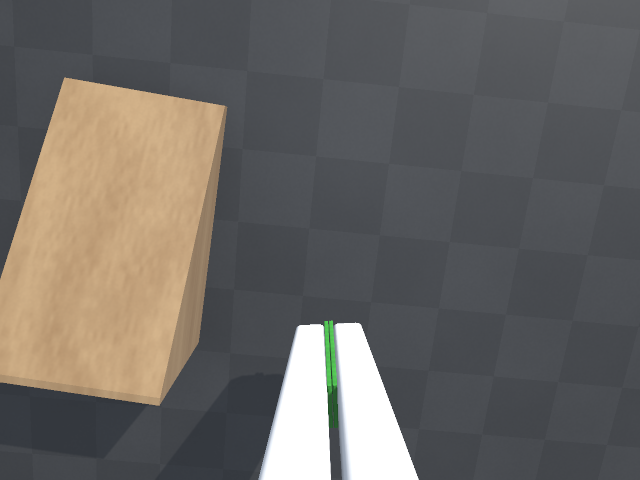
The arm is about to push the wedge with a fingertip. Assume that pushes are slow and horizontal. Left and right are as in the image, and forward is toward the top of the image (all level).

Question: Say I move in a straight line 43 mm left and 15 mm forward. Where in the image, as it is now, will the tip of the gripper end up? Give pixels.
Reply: (159, 287)

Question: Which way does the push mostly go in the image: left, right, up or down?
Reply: left

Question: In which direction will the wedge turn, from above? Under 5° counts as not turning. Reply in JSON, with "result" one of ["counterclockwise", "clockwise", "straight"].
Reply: {"result": "straight"}
